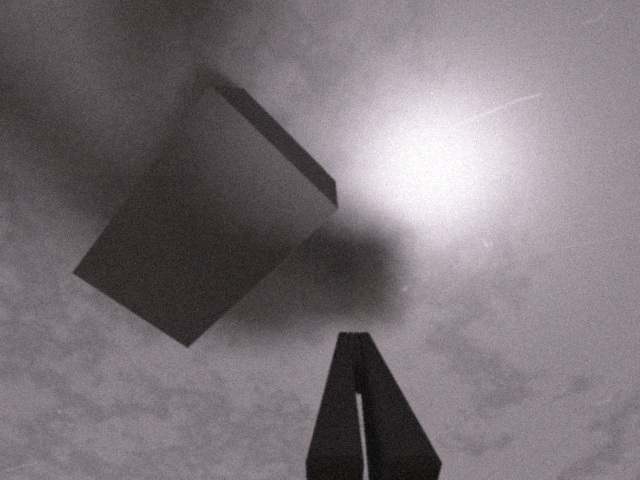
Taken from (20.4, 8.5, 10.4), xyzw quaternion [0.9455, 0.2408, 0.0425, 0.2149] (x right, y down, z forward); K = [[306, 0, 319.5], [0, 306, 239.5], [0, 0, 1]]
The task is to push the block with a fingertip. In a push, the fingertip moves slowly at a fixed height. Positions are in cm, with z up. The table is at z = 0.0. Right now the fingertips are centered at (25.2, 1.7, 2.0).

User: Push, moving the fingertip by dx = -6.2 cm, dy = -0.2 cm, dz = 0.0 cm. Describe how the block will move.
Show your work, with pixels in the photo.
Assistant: The push goes from (353, 345) to (188, 280).
In the photo, it goes mostly left.
The center of mass is at (214, 223). Projected to the push's height, it's at (208, 229).
The push's line passes below the center of mass.
Pushing left, below the center of mass, turns it clockwise.
Answer: It slides, and turns clockwise by about 30° (seen from above).

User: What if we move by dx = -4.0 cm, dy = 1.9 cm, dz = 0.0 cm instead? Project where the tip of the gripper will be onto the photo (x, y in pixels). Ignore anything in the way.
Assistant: (275, 258)

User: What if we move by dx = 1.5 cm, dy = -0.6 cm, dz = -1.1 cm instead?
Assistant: (373, 348)

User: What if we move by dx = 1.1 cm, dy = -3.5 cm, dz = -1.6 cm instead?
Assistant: (332, 379)

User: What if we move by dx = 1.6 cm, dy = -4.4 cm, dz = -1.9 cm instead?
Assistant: (332, 388)

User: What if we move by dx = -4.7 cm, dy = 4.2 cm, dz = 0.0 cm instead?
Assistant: (285, 186)
